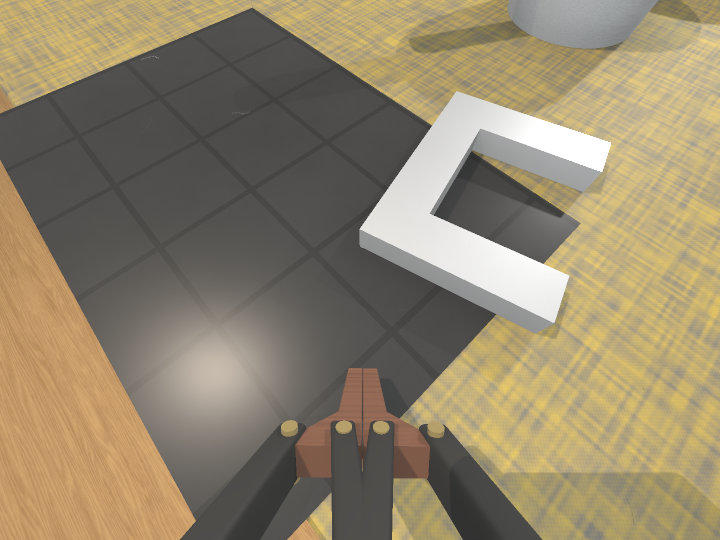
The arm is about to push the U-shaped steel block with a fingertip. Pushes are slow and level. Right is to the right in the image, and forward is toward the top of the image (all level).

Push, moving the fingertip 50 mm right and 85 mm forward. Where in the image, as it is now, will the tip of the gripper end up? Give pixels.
[459, 206]

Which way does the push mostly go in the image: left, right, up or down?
up

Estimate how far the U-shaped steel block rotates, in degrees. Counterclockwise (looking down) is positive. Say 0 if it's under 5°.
0
